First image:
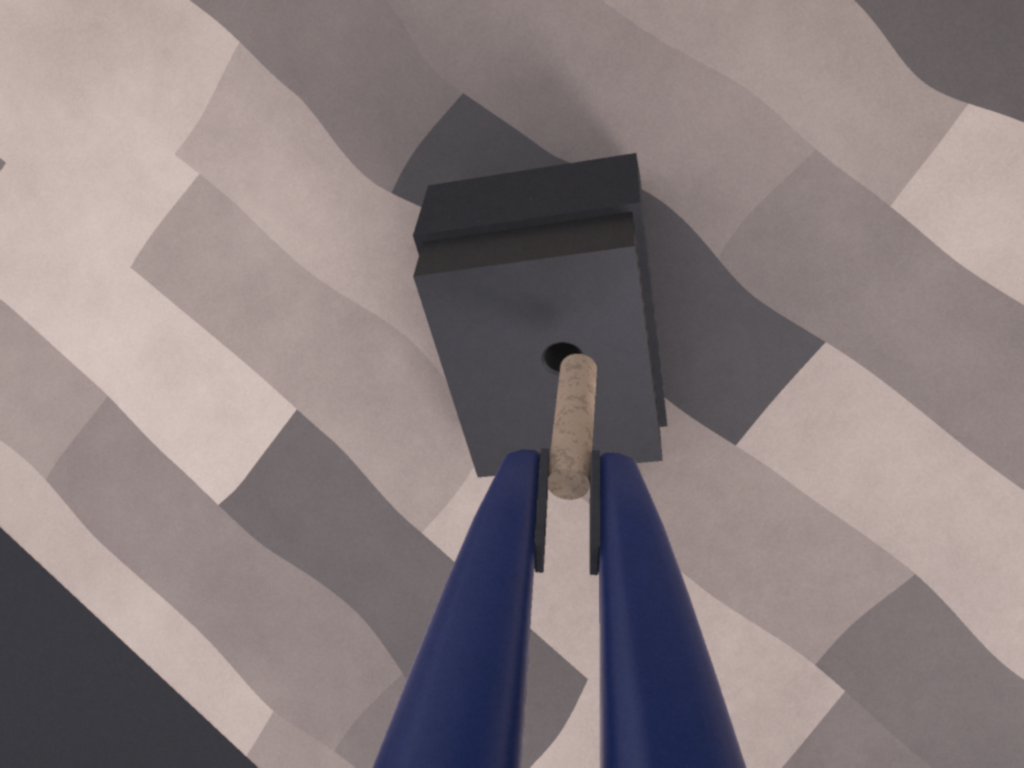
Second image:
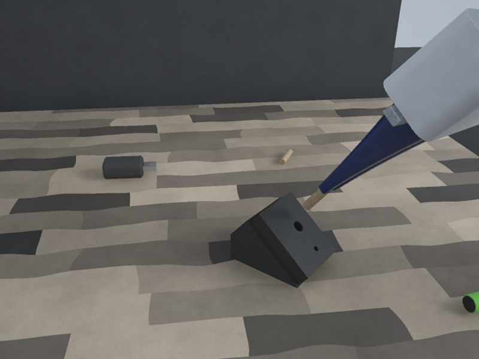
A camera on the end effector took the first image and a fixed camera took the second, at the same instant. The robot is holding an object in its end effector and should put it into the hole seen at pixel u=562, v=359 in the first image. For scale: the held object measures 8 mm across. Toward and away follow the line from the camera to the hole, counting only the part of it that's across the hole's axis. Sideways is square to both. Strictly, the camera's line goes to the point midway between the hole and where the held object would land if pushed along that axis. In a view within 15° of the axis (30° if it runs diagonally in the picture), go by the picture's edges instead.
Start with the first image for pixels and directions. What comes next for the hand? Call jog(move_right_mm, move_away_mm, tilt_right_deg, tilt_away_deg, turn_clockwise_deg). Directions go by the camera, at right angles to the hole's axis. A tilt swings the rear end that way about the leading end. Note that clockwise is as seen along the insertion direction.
jog(-3.7, 10.4, 2, 3, 0)
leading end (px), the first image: (578, 368)
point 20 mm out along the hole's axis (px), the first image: (560, 414)
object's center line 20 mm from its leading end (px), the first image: (573, 426)
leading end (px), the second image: (306, 206)
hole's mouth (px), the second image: (298, 226)
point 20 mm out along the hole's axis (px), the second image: (313, 215)
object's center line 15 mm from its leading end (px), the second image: (316, 197)
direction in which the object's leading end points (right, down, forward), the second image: [-0.46, 0.55, 0.70]
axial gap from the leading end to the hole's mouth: 16 mm
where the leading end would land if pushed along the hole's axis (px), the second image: (295, 214)
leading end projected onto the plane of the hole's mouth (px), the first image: (579, 325)

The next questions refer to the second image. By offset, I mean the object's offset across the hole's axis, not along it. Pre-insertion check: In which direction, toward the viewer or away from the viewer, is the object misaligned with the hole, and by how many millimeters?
Away from the viewer, 5 mm

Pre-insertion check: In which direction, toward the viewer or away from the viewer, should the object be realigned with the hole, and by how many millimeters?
Toward the viewer, 5 mm
